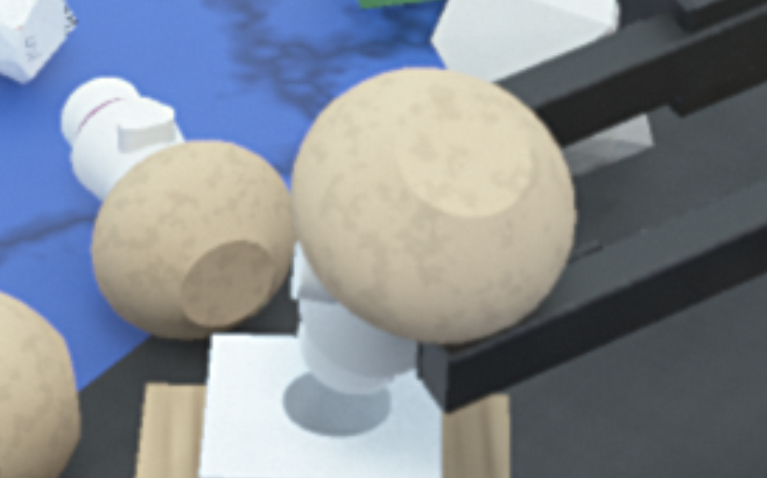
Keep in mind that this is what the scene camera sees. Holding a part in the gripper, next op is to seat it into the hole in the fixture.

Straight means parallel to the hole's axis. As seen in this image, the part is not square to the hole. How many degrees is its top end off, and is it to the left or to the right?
14 degrees, to the right
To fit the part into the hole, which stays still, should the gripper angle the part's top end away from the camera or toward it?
Angle the top end 25 degrees away from the camera.
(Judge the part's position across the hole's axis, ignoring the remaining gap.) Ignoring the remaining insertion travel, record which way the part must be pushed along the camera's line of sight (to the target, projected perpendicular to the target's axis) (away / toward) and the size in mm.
Toward, 1.3 mm
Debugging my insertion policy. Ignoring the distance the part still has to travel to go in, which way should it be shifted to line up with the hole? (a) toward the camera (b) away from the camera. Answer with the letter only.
a
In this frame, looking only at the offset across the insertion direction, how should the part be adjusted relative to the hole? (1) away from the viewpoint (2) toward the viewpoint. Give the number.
2
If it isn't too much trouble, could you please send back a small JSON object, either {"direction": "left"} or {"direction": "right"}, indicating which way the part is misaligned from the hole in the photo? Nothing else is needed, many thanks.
{"direction": "right"}
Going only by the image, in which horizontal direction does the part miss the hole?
Rightward
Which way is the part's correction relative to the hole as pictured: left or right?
Left
